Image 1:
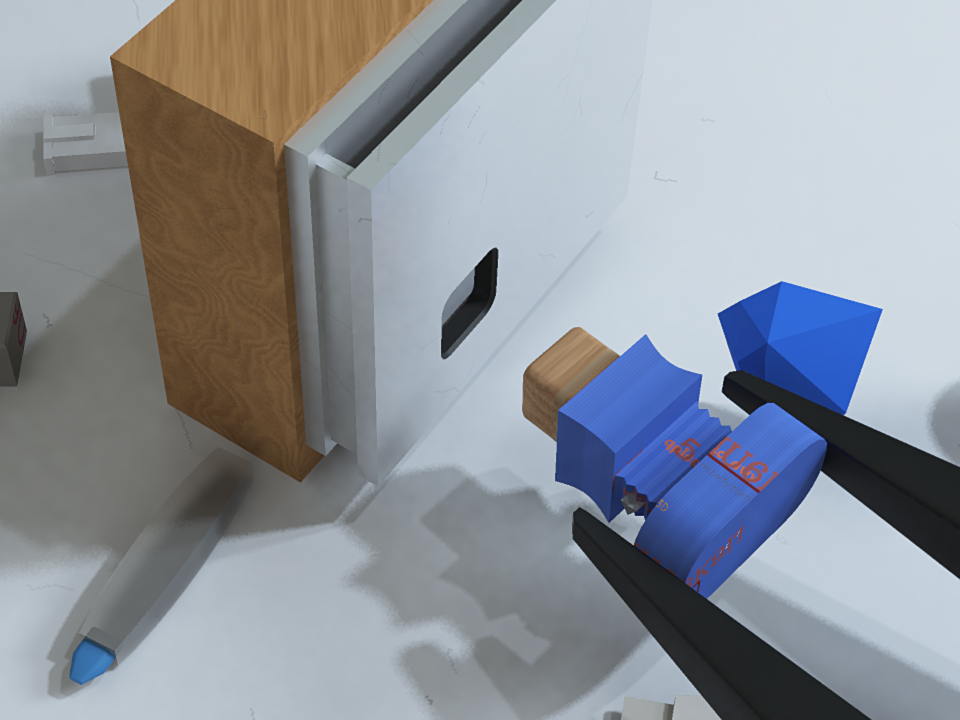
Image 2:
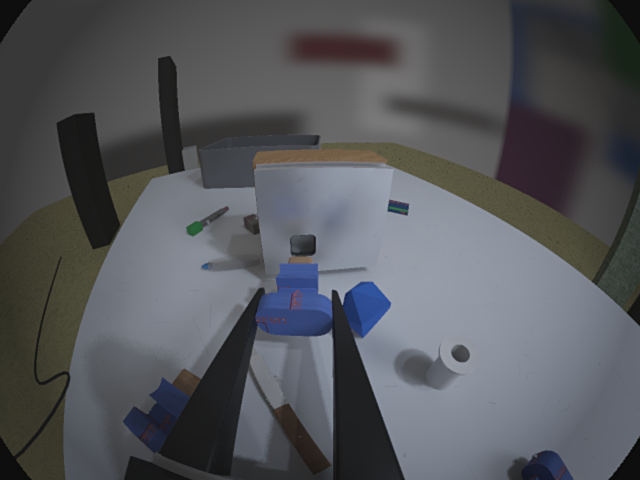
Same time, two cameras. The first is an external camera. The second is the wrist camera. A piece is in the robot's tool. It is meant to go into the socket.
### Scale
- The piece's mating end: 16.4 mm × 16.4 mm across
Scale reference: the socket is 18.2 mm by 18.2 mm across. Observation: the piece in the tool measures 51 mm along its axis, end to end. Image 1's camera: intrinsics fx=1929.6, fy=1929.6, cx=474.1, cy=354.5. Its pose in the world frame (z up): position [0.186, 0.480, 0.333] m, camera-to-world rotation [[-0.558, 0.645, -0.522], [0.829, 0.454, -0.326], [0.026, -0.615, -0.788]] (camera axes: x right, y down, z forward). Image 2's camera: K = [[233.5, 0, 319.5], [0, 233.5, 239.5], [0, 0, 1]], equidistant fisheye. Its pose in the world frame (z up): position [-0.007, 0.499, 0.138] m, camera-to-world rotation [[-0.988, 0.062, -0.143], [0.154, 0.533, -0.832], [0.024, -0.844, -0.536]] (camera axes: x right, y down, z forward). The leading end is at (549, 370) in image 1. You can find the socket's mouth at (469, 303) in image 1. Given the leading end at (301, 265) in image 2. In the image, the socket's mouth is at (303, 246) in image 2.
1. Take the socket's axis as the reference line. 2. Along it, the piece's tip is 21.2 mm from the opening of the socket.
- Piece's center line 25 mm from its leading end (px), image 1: (647, 443)
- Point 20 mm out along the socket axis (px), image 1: (554, 349)
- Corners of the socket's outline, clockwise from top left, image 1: (496, 245), (493, 303), (443, 361), (444, 303)
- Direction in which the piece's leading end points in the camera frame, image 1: [-0.72, -0.55, 0.42]
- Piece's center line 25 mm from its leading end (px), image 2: (297, 290)
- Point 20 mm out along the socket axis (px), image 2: (305, 261)
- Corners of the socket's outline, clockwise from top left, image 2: (290, 236), (315, 235), (314, 254), (291, 256)
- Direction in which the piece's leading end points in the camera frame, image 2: [0.02, -0.52, 0.85]
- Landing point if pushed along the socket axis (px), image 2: (298, 248)
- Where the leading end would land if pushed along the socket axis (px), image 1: (459, 321)
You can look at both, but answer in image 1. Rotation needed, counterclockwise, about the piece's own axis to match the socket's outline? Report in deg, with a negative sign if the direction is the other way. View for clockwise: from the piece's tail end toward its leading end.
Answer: -2
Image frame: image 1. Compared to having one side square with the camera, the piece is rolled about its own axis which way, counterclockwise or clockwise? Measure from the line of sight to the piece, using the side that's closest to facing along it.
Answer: Clockwise
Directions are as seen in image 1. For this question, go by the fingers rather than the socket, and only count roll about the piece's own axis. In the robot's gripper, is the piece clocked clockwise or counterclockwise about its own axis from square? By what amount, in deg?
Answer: Counterclockwise, 1°
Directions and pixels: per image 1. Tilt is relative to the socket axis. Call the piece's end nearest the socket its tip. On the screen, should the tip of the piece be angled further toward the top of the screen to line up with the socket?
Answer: No
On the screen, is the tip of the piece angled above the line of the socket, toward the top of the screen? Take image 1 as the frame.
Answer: Yes
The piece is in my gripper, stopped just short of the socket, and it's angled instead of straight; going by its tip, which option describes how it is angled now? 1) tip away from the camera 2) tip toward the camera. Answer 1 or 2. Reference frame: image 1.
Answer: 1
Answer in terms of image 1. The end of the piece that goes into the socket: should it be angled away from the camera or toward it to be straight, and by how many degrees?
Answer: Toward the camera, 6°
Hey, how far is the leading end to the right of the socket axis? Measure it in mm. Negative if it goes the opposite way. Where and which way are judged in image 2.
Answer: -3.7
